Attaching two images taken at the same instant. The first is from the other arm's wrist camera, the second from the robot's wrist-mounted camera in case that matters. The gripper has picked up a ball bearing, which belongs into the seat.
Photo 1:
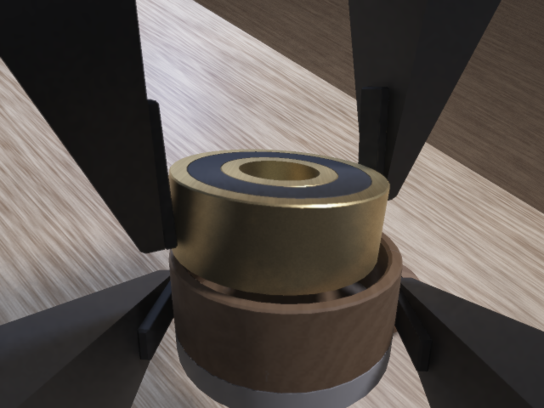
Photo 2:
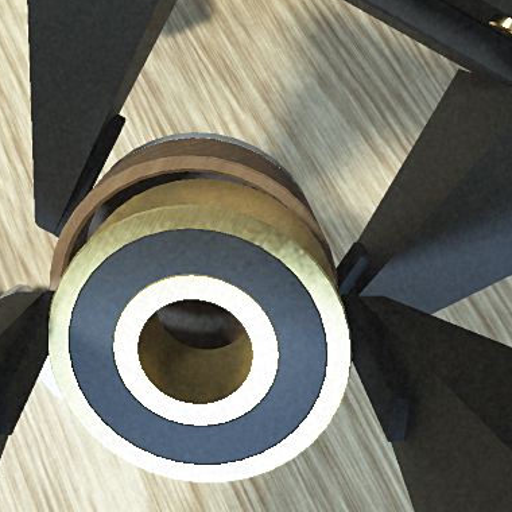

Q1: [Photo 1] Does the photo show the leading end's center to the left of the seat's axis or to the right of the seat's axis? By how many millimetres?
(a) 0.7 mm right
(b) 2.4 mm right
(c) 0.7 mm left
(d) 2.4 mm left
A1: d
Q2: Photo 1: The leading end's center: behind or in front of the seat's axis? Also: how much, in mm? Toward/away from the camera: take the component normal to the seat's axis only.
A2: 0.5 mm in front
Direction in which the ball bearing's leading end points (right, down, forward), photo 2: [0.12, -0.23, 0.97]
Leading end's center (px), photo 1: (274, 238)
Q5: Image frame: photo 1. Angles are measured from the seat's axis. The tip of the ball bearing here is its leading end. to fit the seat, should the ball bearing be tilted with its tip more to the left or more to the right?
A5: right
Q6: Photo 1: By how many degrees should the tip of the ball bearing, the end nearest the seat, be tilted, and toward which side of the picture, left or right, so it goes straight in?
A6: 3° to the right
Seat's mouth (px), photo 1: (284, 242)
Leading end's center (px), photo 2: (204, 305)
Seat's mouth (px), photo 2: (191, 297)
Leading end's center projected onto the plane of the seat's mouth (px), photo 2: (204, 301)
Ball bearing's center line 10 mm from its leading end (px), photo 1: (277, 197)
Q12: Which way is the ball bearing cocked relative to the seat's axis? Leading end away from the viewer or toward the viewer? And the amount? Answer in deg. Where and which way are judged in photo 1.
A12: 0°
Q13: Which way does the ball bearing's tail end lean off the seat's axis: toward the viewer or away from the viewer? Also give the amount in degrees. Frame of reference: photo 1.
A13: 0°
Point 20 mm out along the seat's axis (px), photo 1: (286, 159)
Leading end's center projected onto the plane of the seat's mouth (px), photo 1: (274, 243)
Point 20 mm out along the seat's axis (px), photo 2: (183, 358)
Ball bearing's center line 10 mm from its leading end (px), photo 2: (198, 332)
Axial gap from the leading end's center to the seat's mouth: 1.4 mm
